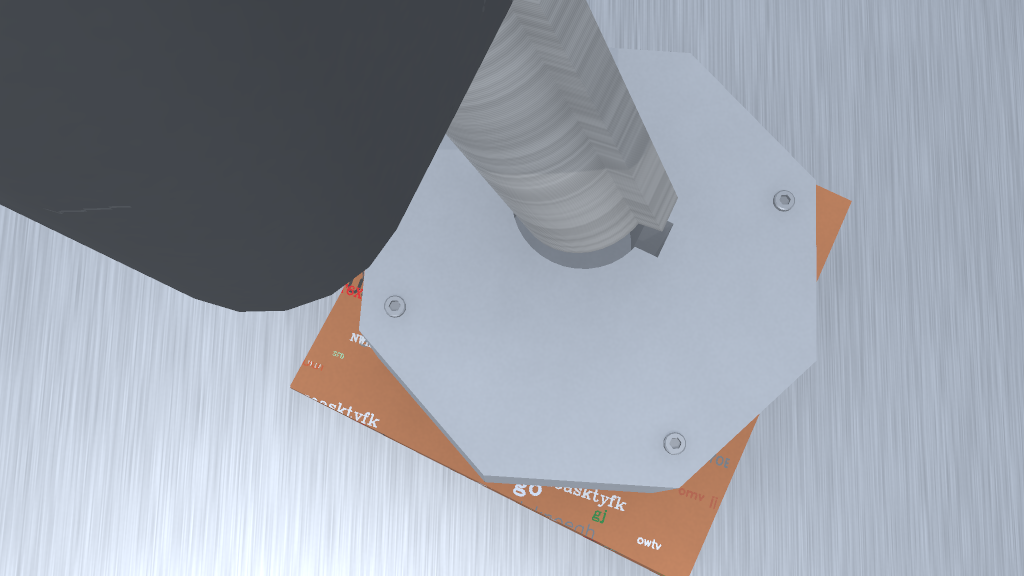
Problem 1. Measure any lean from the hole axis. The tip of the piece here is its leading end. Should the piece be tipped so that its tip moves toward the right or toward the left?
Its tip should move toward the left.
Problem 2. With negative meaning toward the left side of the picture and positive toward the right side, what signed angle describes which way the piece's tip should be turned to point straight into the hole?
-21°
